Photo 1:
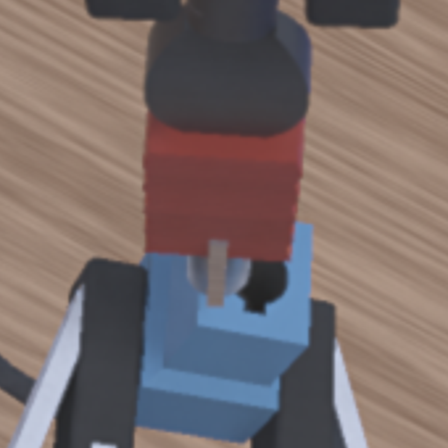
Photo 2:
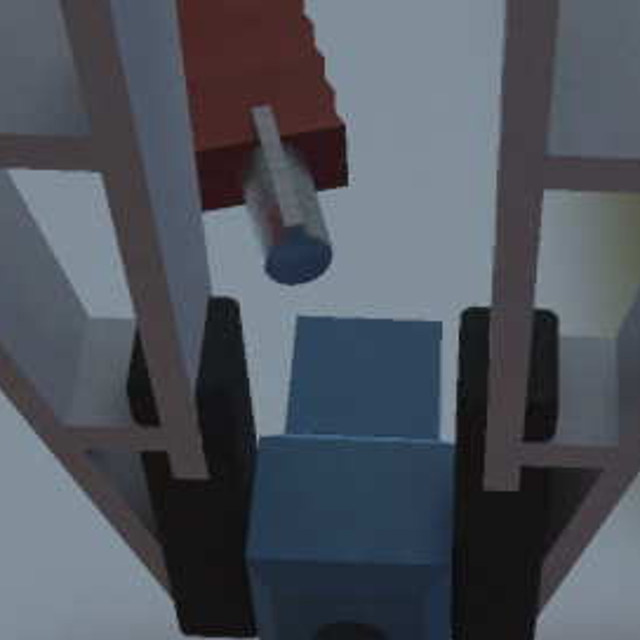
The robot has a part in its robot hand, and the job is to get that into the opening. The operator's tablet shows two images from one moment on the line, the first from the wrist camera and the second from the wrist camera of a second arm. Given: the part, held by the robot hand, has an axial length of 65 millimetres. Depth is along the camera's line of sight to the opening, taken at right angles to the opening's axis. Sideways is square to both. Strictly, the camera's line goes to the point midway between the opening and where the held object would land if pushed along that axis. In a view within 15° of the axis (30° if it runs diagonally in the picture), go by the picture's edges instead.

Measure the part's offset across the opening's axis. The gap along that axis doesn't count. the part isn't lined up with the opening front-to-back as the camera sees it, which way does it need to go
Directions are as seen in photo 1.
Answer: back, away from the camera
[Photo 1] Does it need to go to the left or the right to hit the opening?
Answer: right
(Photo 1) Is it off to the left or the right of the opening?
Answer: left
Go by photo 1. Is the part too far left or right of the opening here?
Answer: left
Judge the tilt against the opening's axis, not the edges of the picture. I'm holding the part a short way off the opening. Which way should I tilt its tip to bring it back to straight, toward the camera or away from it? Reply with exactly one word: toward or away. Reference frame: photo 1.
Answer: toward
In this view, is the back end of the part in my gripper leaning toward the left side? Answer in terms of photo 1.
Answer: Yes
